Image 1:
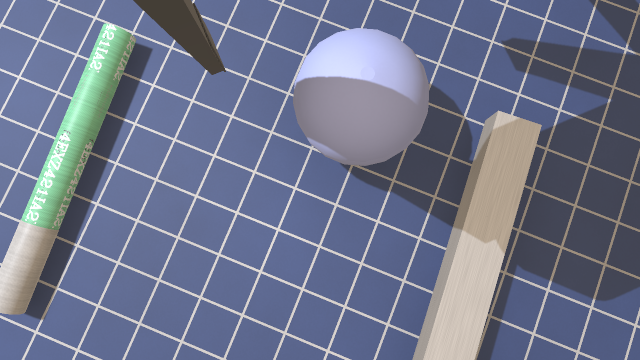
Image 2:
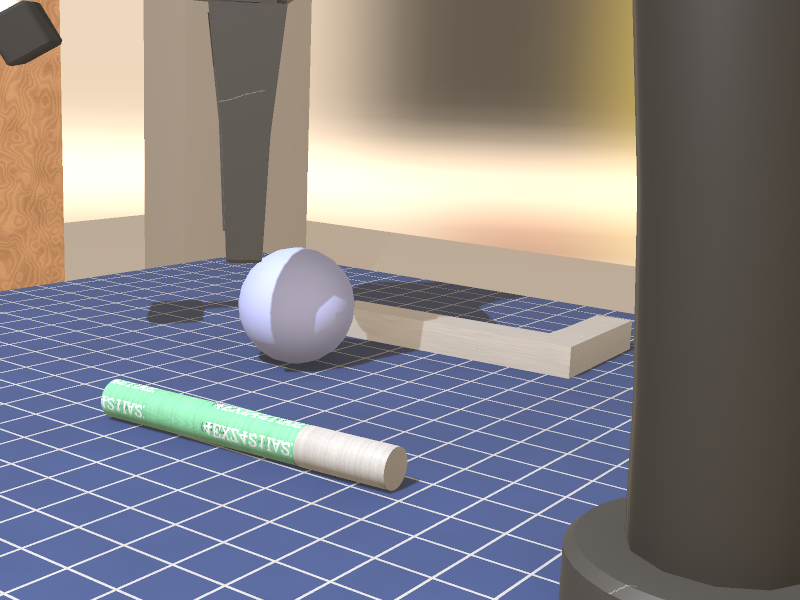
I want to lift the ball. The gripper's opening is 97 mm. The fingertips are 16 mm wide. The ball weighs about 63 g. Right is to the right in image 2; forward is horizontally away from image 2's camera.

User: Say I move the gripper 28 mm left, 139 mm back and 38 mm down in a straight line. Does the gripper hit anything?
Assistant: No.
